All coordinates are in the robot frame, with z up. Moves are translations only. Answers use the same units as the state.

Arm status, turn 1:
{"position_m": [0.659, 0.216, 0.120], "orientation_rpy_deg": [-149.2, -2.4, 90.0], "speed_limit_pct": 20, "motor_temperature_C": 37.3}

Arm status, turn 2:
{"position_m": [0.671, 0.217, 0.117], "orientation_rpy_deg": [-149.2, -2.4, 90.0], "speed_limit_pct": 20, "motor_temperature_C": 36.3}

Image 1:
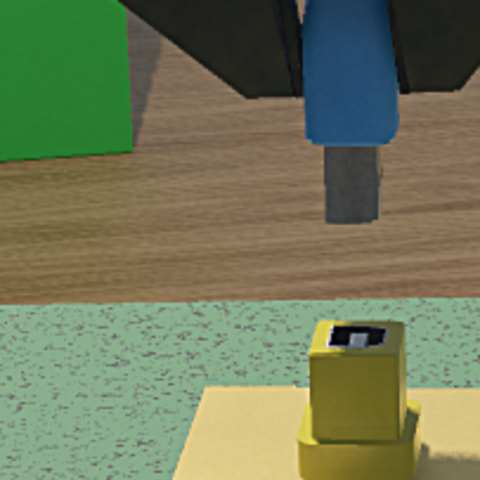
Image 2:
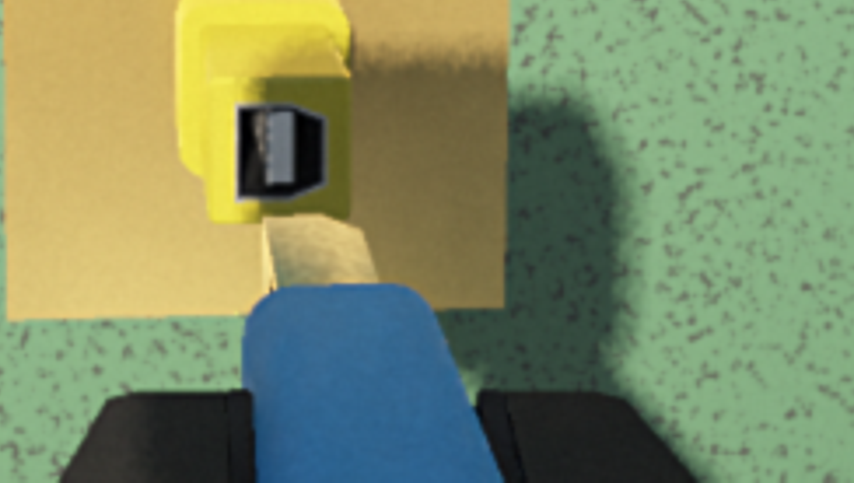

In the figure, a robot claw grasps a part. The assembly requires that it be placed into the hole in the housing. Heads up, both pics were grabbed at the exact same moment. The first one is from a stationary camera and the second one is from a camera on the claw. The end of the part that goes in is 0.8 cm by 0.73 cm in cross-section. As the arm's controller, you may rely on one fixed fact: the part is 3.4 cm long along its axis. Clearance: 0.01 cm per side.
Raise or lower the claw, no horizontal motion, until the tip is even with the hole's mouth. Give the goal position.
[0.671, 0.217, 0.099]
